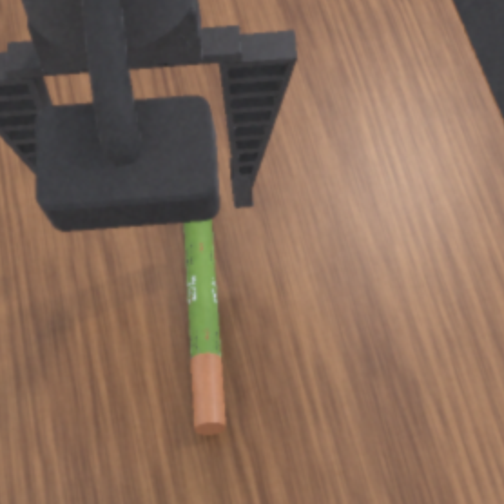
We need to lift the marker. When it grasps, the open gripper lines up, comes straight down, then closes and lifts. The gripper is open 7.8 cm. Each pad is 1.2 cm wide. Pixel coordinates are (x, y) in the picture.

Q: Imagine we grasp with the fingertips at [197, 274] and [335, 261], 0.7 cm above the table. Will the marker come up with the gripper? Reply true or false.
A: false
